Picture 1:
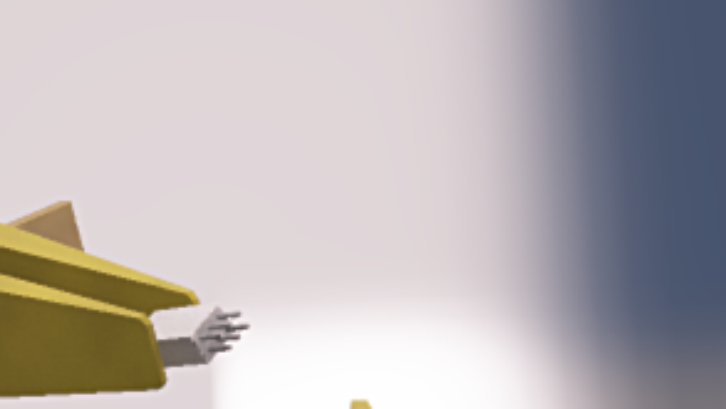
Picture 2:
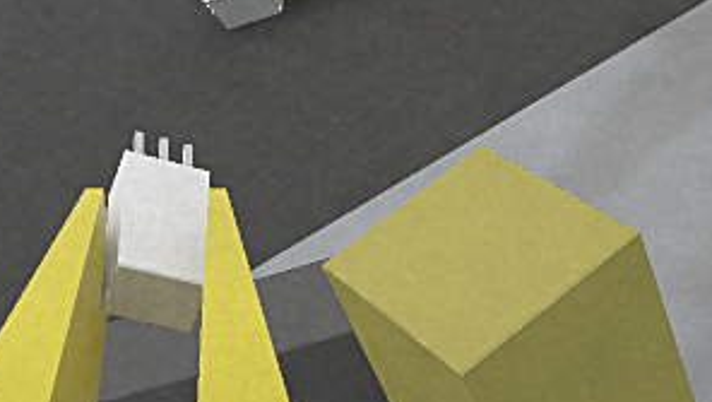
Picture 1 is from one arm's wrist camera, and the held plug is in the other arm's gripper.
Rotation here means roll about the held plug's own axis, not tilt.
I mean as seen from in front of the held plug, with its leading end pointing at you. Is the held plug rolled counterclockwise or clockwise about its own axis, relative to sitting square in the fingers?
counterclockwise
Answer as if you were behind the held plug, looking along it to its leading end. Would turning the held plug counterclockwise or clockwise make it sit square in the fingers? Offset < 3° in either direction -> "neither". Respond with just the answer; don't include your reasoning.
counterclockwise
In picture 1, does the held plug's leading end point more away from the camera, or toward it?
toward
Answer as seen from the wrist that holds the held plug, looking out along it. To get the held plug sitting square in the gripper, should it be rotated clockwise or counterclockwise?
counterclockwise
